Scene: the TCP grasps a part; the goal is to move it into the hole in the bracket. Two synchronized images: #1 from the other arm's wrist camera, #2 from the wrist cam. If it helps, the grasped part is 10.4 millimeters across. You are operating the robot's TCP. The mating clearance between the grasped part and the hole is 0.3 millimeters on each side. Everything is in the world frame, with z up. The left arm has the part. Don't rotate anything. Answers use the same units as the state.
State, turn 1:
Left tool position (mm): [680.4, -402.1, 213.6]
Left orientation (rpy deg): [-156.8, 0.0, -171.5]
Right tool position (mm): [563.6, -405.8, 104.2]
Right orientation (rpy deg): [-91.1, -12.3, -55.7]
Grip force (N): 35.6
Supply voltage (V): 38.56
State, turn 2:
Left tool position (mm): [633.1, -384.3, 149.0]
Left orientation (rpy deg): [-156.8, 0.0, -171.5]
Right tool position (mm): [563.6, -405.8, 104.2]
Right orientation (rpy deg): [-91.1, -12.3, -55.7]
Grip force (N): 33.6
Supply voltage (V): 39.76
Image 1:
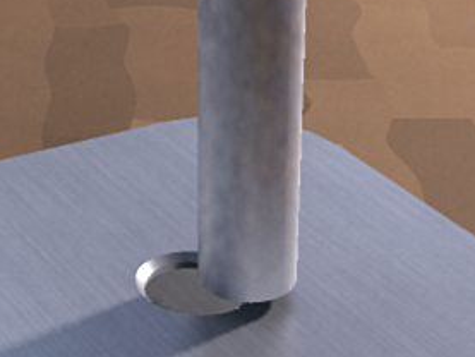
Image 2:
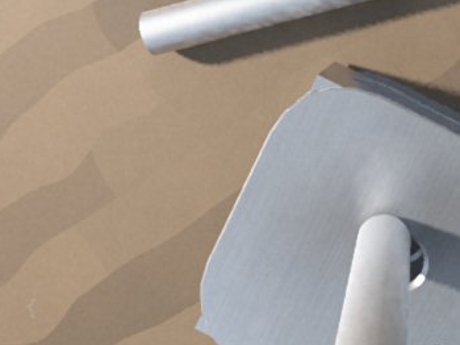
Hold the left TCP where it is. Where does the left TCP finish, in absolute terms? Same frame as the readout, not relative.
[633.1, -384.3, 149.0]
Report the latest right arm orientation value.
[-91.1, -12.3, -55.7]
